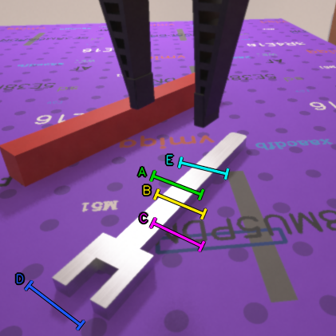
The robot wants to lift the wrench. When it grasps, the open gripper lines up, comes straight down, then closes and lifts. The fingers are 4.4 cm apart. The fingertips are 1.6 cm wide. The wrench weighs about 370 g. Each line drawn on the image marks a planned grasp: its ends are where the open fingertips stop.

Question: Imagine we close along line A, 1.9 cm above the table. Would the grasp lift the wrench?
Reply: No.
